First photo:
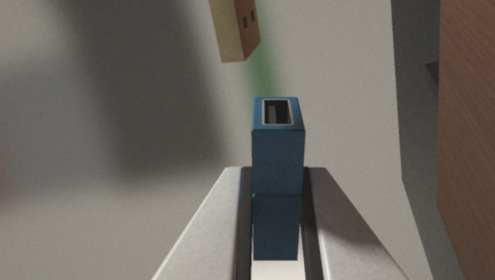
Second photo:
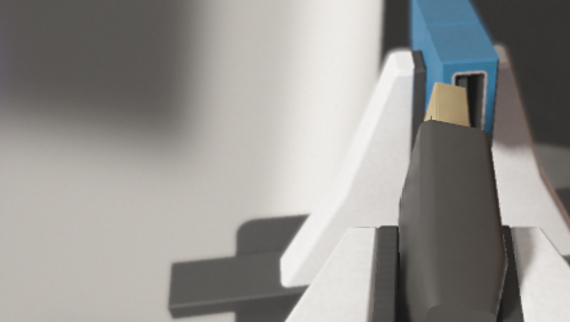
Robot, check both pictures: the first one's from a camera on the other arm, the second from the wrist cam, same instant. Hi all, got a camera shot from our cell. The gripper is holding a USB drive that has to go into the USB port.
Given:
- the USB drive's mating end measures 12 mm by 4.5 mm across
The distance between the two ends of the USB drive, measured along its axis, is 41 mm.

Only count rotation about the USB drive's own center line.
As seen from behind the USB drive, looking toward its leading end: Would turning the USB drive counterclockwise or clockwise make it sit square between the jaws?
Counterclockwise
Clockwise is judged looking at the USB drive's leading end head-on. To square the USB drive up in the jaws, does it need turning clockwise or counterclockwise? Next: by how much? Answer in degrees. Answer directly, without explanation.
13° clockwise
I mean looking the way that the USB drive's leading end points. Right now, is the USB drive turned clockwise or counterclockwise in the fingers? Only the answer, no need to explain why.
Clockwise
